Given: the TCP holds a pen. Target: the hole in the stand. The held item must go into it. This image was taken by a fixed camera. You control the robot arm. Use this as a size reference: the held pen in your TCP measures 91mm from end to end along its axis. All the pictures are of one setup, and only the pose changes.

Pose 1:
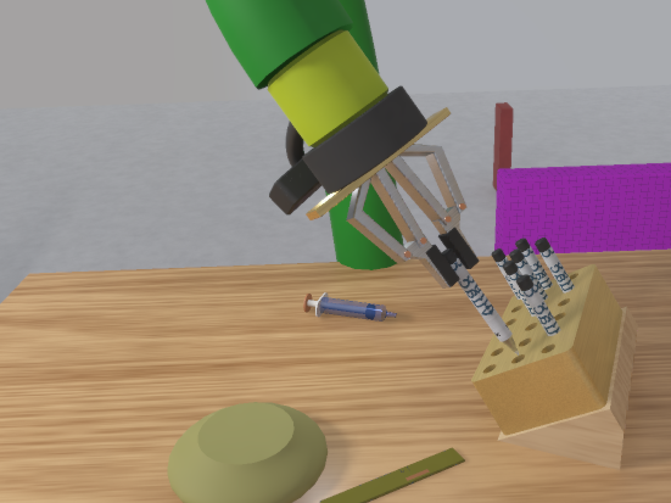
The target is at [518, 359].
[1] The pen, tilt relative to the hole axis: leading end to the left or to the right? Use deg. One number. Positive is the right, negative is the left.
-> 5

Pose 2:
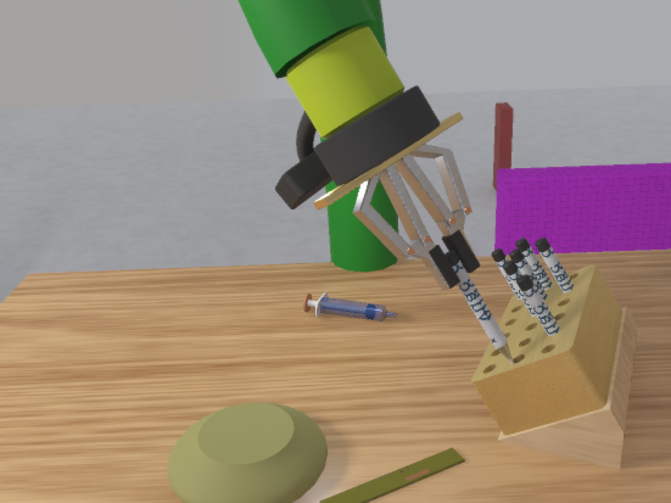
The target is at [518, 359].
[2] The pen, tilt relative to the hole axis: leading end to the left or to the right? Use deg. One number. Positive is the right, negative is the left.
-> 0

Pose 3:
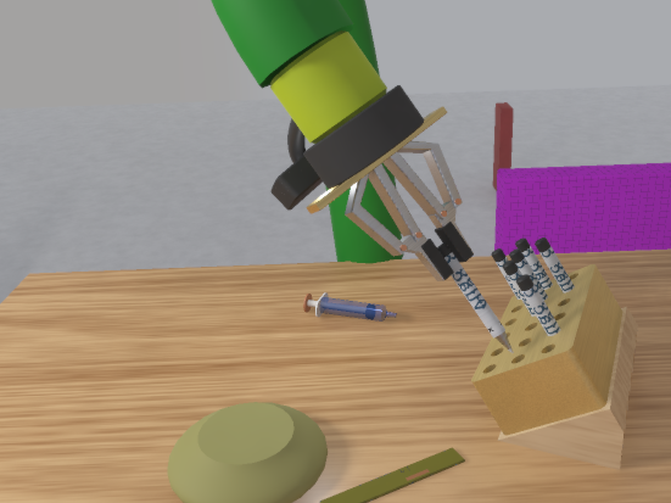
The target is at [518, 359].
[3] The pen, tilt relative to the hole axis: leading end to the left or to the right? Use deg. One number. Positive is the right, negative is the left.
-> 4

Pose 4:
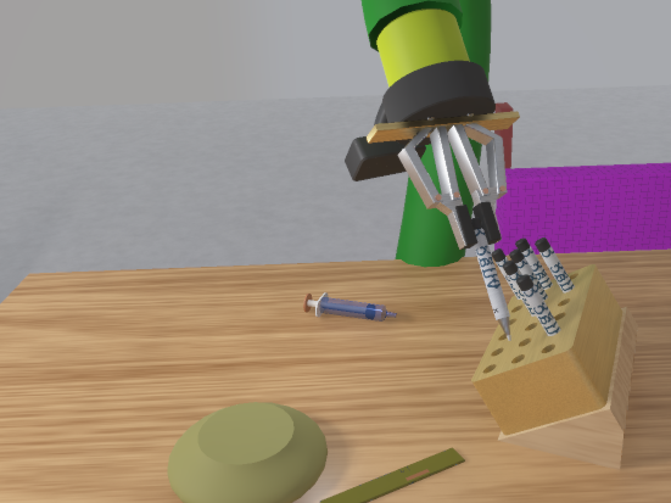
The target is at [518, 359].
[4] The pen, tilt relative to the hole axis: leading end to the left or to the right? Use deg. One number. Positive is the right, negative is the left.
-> -14

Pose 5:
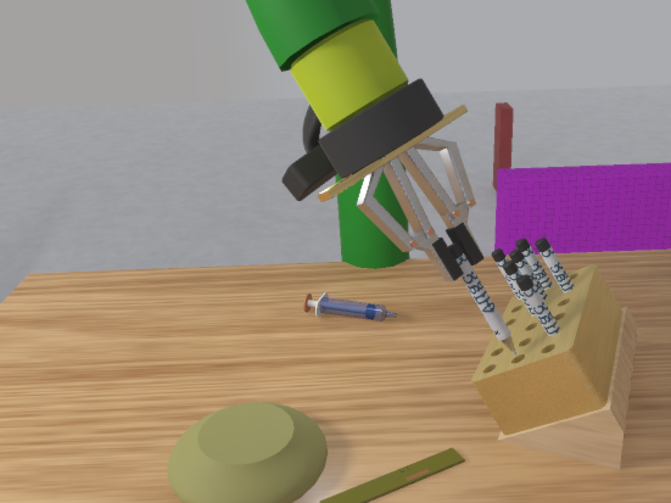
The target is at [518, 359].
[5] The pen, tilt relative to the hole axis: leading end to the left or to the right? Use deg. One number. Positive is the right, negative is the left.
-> 0

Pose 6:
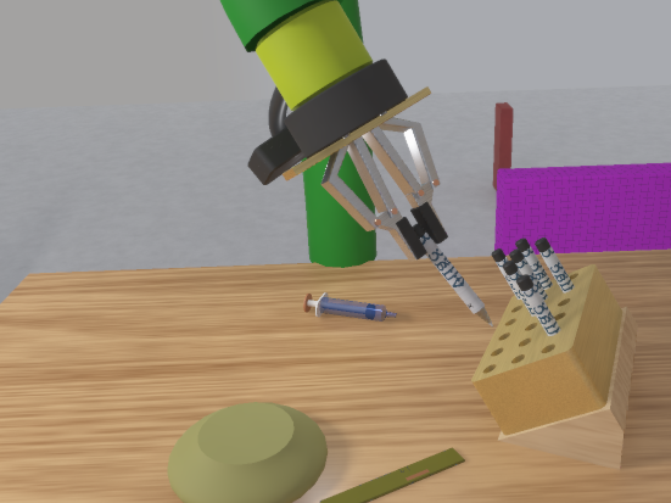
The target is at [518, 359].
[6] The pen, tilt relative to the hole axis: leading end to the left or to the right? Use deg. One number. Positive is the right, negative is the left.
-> 8

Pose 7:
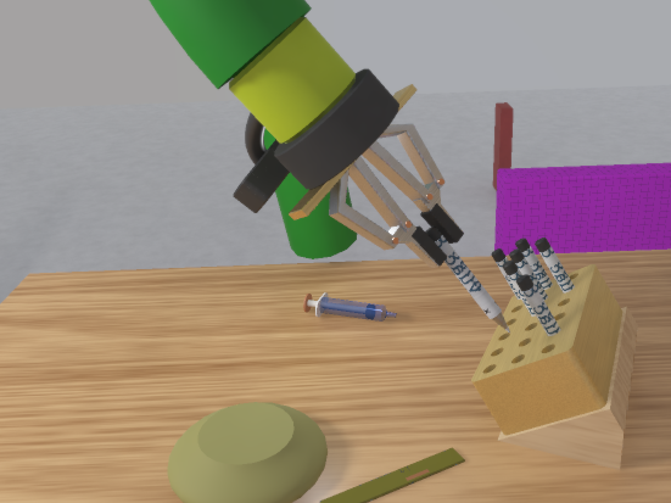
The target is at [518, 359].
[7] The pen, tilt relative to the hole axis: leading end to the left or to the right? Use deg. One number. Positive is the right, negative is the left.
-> 7

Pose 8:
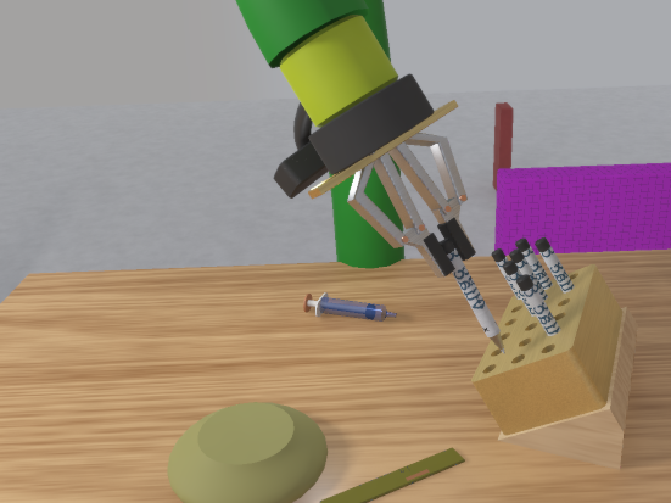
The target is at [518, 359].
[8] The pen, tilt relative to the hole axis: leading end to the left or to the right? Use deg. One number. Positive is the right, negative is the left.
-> -2
